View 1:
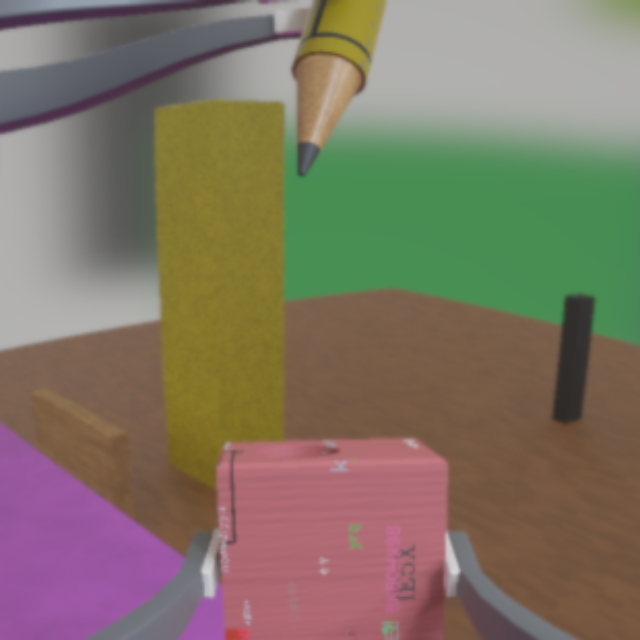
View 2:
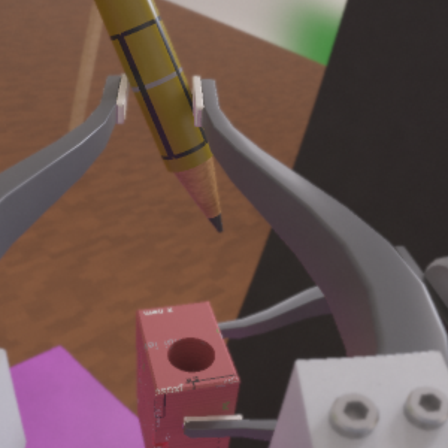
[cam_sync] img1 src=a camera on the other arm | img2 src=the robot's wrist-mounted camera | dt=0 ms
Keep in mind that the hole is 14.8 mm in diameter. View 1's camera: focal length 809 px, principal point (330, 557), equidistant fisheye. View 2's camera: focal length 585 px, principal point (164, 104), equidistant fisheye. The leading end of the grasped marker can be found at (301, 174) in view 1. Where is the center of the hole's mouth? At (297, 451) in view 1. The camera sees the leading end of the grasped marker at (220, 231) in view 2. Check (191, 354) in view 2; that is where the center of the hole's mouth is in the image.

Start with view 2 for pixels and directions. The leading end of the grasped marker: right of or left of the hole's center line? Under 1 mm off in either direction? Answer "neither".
Right
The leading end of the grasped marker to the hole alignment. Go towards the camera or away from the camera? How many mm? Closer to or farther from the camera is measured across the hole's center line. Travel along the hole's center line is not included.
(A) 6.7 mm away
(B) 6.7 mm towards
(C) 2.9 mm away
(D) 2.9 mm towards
D
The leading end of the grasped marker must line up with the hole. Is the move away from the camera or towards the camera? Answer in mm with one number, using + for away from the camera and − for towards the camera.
-2.9
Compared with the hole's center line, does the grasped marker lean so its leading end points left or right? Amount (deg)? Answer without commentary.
Right, 25°
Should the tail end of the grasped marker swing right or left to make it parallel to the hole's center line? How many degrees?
Right, 25°
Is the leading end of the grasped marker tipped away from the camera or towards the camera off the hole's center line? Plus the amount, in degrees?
Towards, 8°
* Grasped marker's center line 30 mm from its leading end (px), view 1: (338, 43)
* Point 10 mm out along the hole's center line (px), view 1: (296, 392)
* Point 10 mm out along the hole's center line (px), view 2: (193, 332)
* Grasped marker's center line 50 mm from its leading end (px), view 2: (147, 57)
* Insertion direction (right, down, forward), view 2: [-0.02, 0.92, 0.40]
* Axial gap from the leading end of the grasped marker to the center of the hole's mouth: 46.1 mm
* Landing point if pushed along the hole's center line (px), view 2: (209, 349)
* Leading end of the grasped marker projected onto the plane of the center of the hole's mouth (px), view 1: (305, 456)
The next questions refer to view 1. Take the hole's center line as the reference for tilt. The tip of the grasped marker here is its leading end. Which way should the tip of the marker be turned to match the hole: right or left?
Right
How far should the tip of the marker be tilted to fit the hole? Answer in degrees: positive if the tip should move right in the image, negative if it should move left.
+13°
